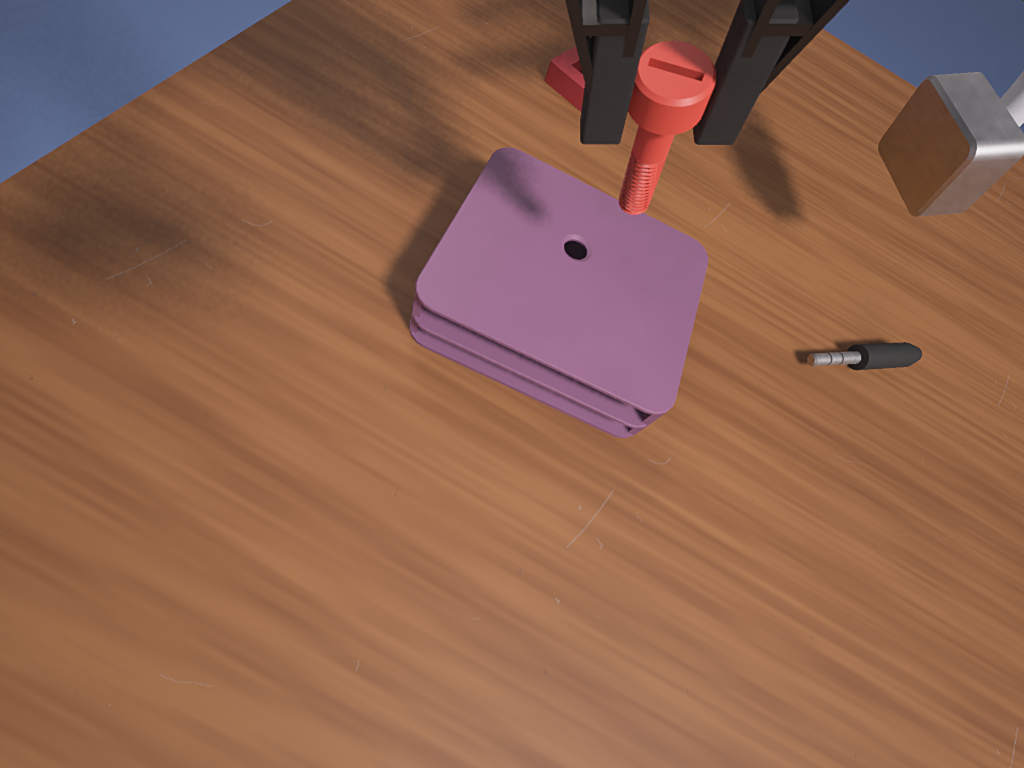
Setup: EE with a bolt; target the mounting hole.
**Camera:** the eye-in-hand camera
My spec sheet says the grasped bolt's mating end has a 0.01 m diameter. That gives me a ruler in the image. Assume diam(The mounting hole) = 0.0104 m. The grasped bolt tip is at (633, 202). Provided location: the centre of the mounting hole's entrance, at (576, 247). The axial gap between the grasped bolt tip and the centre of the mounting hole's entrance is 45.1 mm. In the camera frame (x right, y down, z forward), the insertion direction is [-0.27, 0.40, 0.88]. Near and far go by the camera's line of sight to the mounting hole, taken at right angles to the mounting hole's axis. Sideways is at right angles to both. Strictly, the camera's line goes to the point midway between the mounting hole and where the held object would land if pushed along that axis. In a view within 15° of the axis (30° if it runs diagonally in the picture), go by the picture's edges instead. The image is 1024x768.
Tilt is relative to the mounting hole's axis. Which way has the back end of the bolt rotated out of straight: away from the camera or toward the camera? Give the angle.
Toward the camera, 15°
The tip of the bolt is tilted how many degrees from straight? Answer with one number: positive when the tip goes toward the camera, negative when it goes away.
-15°
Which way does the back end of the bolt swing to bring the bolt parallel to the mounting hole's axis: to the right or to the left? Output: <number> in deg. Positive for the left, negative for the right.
-10
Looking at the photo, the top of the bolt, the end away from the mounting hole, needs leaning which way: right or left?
right
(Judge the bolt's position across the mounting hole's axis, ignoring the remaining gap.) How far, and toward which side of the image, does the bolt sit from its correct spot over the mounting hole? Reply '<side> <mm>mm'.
right 9.0mm
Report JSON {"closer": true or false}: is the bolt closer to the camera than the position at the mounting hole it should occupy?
{"closer": true}
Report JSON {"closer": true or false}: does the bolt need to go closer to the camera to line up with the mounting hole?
{"closer": false}
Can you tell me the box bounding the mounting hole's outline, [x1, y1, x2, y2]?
[564, 237, 588, 258]
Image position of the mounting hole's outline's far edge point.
(581, 240)
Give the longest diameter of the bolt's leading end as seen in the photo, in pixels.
30 px
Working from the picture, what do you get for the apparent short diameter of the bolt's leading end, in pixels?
26 px
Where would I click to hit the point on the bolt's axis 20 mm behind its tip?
(647, 157)
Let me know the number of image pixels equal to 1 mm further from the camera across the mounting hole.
1.8
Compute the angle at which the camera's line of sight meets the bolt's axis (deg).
38°
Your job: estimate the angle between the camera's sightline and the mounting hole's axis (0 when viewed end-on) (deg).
45°
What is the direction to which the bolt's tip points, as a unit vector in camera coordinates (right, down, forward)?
[0.01, 0.28, 0.96]
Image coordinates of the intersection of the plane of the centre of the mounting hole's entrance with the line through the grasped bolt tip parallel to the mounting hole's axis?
(580, 284)
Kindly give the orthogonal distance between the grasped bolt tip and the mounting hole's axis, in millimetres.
17.8 mm
